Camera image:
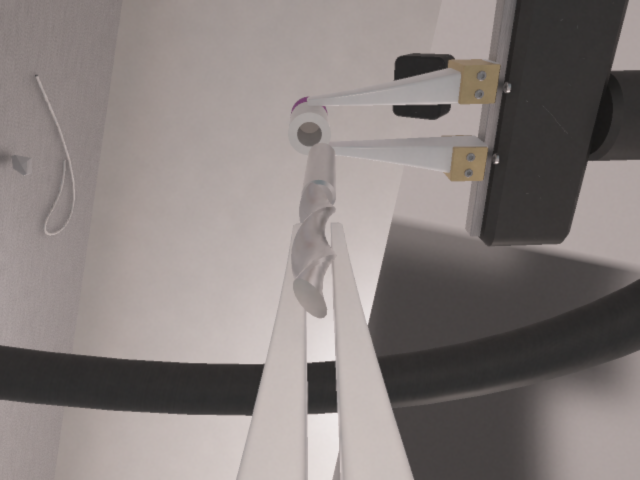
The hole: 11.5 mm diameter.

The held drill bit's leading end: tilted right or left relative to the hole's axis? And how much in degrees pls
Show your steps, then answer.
Leading end at (322, 155)
50 mm back along its center line: (318, 202)
If it were straight, that would be at (326, 202)
The difference has a component of 8.3 px left
At about 3.25 px/mm, that's 8.3 / 3.25 = 2.6 mm
Its rear end leans asin(2.6 / 50) = 3° that way, so its leading end points right
Answer: 3 degrees right
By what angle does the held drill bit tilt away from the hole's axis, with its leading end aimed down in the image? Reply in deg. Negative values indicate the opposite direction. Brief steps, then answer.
Leading end at (322, 155)
50 mm back along its center line: (318, 202)
If it were straight, that would be at (326, 202)
The difference has a component of 0.0 px up in the image
At about 3.02 px/mm, that's 0.0 / 3.02 = 0.0 mm
Its rear end leans asin(0.0 / 50) = 0° that way
Answer: 0
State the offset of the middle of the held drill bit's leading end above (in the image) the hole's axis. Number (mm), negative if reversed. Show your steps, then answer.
Leading end at (322, 155), hole at (309, 134)
Gap along the axis ≈ 28.1 mm
Pushed straight in, it lands at (320, 137)
Its miss has a component of 3.4 px down in the image
Scale that way ≈ 2.16 px/mm
Offset = 3.4 / 2.16 = 1.6 mm
Answer: -1.6
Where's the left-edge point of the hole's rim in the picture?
(297, 134)
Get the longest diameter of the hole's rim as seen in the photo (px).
25
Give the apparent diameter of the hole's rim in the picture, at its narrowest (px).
25
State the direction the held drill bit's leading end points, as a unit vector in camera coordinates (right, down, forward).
[0.03, -0.46, 0.89]
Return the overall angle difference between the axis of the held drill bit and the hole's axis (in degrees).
3
